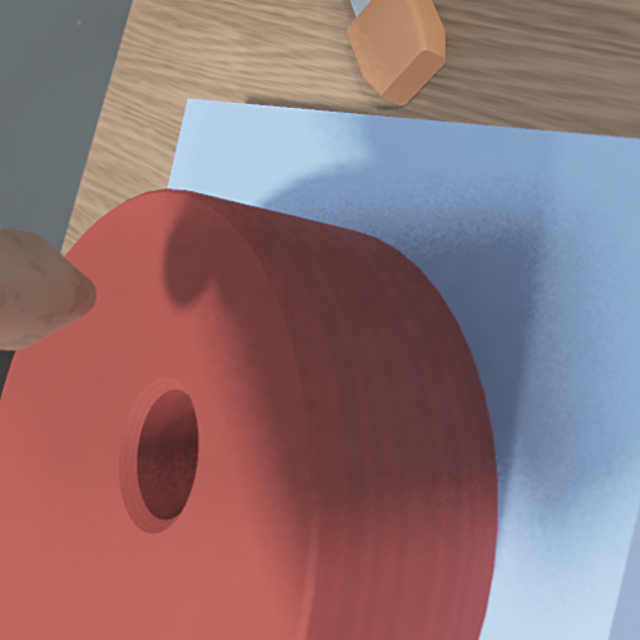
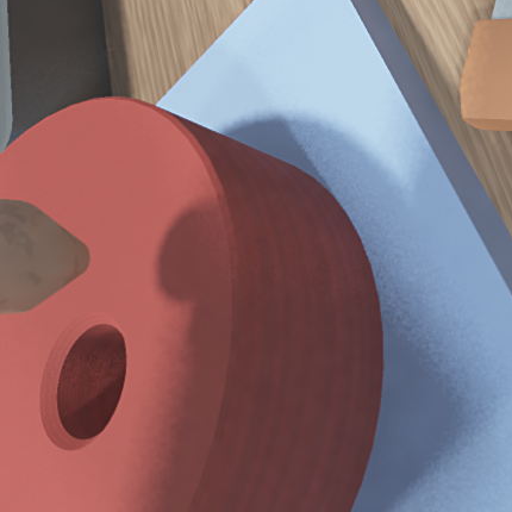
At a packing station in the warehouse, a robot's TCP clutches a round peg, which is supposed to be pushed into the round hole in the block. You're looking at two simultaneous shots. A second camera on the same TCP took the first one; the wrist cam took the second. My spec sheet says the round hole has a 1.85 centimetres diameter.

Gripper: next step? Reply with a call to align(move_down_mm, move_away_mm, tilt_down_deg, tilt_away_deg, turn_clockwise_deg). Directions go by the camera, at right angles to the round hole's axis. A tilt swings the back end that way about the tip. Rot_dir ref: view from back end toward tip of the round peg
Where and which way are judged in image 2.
align(17.5, 11.4, -12, 11, 0)
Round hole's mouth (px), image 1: [157, 454]
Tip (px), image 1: [83, 296]
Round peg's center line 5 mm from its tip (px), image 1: [47, 293]
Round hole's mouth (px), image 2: [81, 379]
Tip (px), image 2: [76, 257]
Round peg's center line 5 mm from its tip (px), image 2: [44, 257]
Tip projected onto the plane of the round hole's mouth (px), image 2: [153, 276]
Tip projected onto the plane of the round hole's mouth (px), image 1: [171, 307]
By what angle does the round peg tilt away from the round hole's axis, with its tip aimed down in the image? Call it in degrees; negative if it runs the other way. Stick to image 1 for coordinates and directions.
-3.1
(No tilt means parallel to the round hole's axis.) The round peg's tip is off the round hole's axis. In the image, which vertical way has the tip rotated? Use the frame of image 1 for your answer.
Up
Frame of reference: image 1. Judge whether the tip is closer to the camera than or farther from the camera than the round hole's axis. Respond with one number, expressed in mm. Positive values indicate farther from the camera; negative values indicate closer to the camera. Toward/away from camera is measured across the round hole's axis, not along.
0.9
